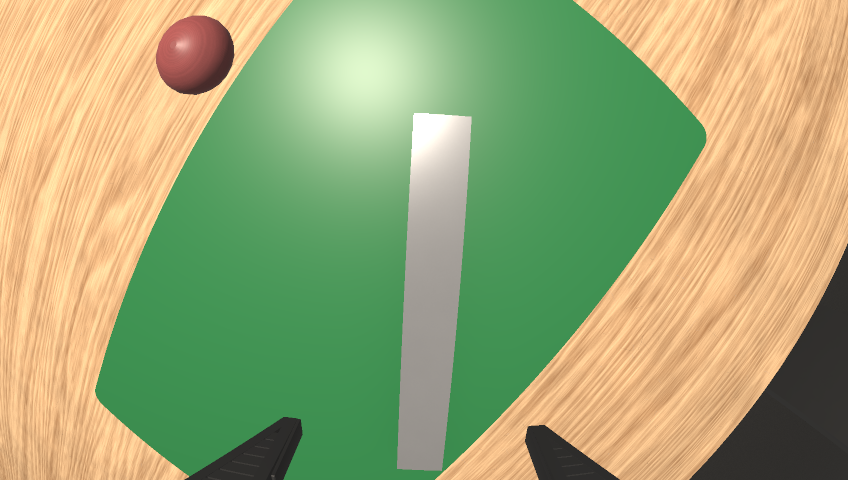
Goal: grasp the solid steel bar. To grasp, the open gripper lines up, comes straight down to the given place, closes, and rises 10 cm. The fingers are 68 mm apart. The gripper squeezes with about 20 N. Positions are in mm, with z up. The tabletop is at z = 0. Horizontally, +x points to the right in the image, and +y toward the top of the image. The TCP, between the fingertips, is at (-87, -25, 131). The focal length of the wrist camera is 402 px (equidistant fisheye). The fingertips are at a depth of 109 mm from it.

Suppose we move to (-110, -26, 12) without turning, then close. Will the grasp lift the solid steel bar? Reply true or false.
false

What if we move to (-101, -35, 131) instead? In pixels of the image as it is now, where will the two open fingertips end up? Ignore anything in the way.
(264, 446) and (477, 461)

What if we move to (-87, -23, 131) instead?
(301, 421) and (526, 428)
